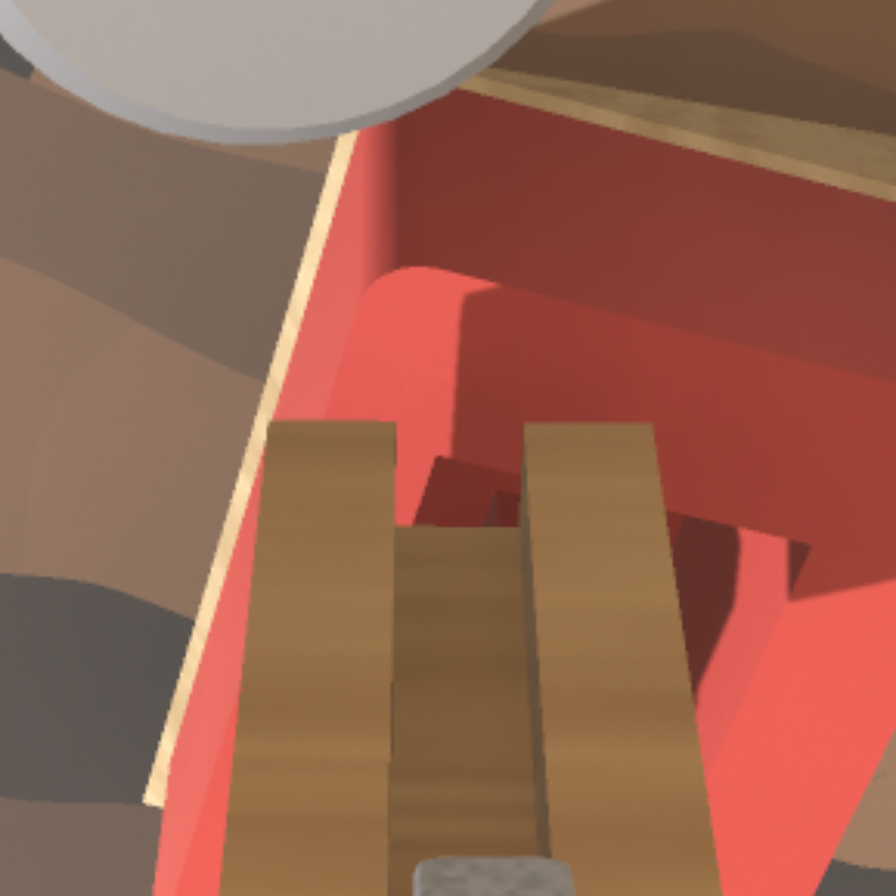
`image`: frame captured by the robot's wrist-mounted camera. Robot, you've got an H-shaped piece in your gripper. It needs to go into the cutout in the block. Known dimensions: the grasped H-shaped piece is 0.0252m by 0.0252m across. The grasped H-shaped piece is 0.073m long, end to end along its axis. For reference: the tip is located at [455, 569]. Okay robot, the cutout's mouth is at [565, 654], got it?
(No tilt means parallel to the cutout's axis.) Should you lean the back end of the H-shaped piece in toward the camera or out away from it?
toward
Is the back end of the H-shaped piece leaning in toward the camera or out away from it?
away
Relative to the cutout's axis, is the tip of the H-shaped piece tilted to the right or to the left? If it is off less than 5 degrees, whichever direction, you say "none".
none
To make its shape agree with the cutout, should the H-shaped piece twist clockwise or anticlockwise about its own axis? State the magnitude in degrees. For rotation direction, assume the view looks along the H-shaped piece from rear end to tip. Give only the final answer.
clockwise, 15 degrees
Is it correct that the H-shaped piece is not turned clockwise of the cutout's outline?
Yes
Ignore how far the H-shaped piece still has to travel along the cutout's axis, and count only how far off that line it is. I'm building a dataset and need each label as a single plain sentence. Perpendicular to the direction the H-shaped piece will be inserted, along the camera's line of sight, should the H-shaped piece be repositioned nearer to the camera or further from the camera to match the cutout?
It should be repositioned further from the camera.
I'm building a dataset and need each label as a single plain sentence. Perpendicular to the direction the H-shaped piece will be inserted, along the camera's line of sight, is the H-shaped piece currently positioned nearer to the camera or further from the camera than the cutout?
It is positioned nearer to the camera.
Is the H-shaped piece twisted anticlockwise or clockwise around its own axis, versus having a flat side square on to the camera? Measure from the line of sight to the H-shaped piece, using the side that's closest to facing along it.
clockwise
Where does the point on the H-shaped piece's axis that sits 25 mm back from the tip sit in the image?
[460, 818]
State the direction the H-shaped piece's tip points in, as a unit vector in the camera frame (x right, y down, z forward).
[0.01, -0.53, 0.85]
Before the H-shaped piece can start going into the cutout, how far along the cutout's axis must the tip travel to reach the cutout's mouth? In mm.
9 mm
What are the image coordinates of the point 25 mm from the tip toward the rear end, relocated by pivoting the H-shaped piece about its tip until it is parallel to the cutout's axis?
[465, 809]
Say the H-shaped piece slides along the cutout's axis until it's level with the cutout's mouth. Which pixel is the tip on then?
[453, 498]
